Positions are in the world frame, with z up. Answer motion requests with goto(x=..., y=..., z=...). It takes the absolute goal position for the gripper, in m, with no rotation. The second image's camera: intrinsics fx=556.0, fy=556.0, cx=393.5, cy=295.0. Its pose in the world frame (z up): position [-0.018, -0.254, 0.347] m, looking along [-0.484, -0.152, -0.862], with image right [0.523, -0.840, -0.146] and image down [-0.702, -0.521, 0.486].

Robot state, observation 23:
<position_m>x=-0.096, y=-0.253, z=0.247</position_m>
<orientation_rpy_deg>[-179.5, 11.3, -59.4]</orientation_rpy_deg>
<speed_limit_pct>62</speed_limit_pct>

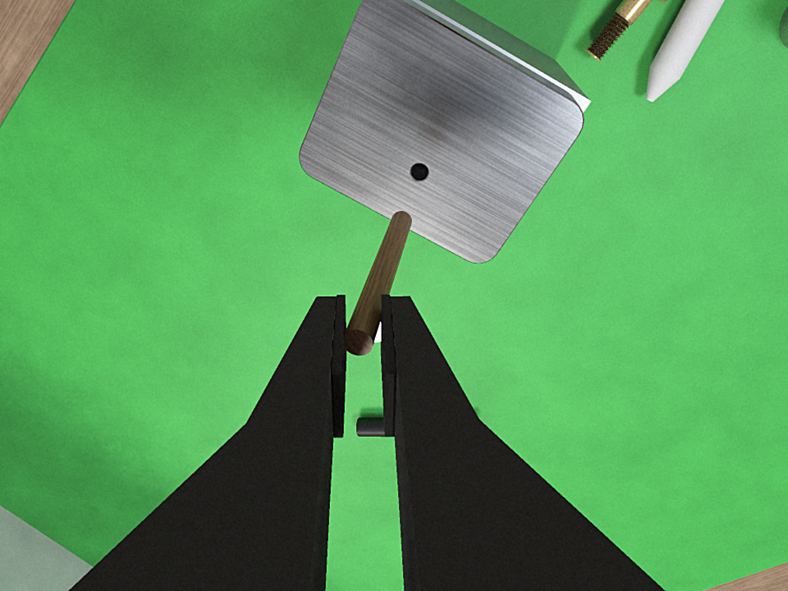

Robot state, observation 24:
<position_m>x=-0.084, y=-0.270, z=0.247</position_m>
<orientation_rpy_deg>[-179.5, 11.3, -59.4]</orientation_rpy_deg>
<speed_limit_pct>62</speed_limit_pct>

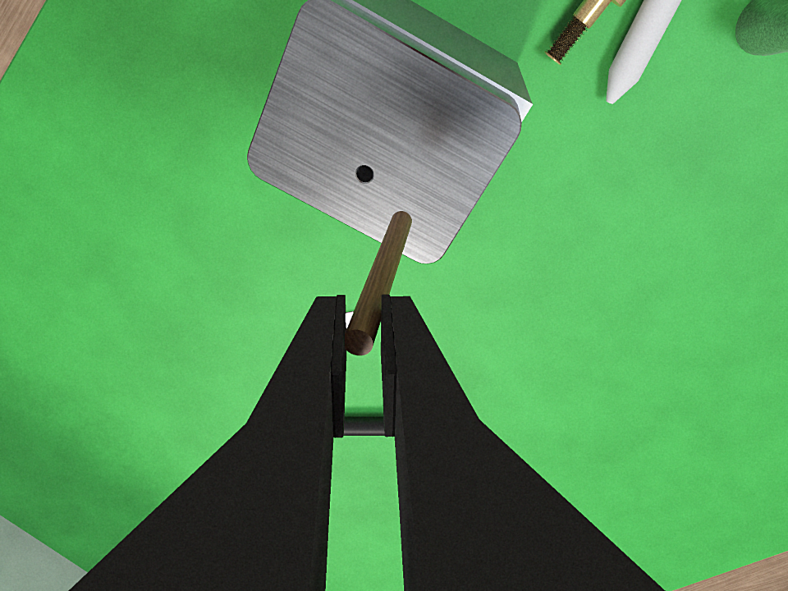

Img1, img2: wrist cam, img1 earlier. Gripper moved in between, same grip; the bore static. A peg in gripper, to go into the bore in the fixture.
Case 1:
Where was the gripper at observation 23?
x=-0.096, y=-0.253, z=0.247

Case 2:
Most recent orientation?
[-179.5, 11.3, -59.4]

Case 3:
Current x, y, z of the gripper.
x=-0.084, y=-0.270, z=0.247

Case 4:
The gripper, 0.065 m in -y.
goto(x=-0.084, y=-0.335, z=0.247)
